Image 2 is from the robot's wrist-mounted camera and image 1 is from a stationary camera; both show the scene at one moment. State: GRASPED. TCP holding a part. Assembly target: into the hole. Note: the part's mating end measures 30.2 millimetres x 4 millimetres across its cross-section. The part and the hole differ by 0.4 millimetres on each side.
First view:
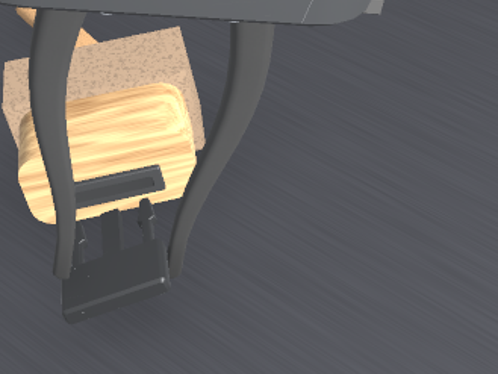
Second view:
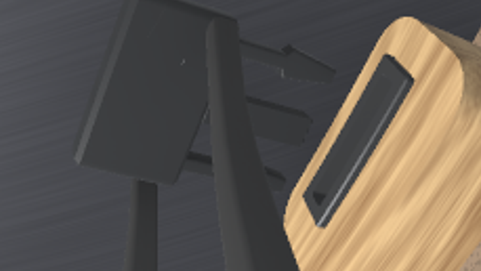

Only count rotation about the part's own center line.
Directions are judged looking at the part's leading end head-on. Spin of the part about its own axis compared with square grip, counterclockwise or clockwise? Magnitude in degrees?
Clockwise, 27°
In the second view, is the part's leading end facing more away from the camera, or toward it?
Away
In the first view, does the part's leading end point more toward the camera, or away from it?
Away
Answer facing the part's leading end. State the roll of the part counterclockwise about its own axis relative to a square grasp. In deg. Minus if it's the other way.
-27
